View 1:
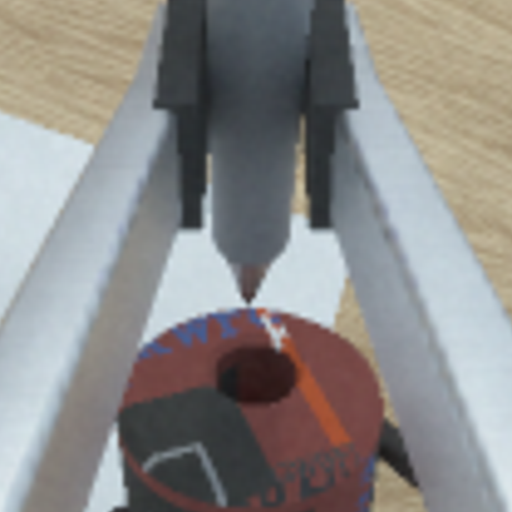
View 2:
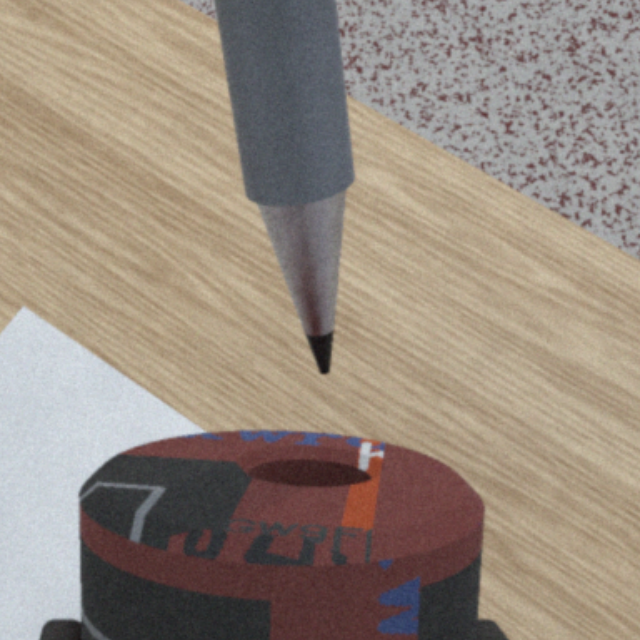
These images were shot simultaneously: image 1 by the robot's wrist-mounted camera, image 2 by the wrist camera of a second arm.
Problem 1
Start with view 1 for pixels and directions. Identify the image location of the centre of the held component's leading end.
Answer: (248, 302)
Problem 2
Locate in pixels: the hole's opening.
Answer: (255, 368)
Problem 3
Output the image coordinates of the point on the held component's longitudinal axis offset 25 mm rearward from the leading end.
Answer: (250, 240)
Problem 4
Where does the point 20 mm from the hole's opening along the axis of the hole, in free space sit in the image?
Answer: (255, 295)
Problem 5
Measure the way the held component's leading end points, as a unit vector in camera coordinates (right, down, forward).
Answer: [-0.02, 0.62, 0.78]
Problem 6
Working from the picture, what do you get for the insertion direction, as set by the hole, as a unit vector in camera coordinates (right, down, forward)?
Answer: [0.00, 0.86, 0.51]
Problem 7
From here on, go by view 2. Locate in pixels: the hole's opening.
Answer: (309, 464)
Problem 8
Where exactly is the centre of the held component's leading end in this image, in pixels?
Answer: (324, 372)
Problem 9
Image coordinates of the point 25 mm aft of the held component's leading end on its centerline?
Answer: (303, 209)
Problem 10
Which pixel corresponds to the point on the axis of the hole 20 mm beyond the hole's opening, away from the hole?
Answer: (312, 322)
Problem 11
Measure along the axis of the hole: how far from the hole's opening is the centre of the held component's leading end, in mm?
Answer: 12 mm
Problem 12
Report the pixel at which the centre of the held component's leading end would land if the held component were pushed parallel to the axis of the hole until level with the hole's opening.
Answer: (322, 452)
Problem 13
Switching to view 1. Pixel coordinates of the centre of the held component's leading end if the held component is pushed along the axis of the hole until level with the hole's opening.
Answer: (248, 344)
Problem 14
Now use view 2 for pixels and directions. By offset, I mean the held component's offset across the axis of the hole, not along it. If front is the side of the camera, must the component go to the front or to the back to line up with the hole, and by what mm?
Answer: To the front, 7 mm.
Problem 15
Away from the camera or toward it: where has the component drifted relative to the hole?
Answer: Away from it
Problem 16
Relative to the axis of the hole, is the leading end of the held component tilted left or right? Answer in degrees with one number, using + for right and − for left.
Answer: +8
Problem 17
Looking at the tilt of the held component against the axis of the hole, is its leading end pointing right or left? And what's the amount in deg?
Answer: 8° right
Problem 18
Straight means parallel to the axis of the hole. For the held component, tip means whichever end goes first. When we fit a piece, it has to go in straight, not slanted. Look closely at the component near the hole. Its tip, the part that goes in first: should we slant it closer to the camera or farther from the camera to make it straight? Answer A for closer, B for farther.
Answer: A
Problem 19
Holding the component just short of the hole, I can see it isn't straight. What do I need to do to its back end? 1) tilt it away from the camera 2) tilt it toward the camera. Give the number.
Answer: 1
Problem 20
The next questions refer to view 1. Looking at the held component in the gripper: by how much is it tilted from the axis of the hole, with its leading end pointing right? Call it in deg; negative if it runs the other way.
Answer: -1
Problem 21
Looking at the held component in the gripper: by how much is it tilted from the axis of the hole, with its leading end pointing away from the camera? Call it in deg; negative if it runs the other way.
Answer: +21
